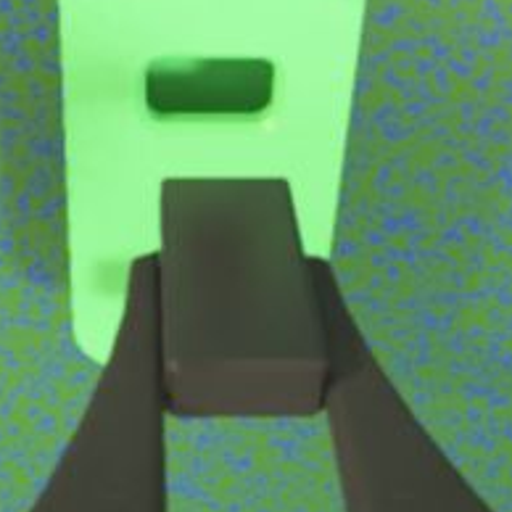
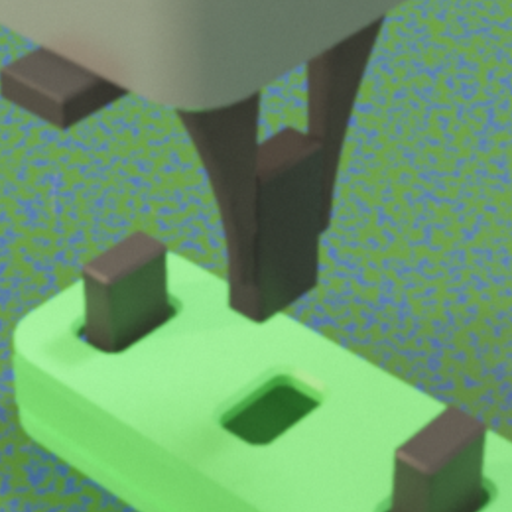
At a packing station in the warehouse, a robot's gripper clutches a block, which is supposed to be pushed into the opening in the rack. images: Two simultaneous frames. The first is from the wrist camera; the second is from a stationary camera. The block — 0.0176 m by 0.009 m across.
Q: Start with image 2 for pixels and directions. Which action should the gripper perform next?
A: It's lined up and straight, so guide it straight in.
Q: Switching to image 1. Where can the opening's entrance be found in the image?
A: x=210, y=95
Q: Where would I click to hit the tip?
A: x=223, y=198
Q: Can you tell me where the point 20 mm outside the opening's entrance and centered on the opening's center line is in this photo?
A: x=220, y=171
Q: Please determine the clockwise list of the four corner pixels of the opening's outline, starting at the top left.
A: x=145, y=62, x=279, y=62, x=273, y=127, x=144, y=127
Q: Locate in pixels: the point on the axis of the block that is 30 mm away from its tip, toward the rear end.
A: x=243, y=368
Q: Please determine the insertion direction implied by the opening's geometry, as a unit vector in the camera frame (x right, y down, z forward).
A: [-0.02, -0.53, 0.85]
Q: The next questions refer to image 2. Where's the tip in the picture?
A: x=272, y=297
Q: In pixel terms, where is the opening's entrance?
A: x=271, y=404
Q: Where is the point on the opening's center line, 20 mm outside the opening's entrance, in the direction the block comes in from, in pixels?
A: x=273, y=324
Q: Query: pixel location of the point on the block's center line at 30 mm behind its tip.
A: x=274, y=167
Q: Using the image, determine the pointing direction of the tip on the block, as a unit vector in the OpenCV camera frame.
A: [0.05, 0.84, 0.54]
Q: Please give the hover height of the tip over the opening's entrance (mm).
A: 26.4 mm
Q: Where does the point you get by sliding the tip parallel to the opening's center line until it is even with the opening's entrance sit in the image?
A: x=271, y=404
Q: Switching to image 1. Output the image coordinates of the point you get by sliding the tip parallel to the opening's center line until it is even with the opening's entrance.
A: x=210, y=95
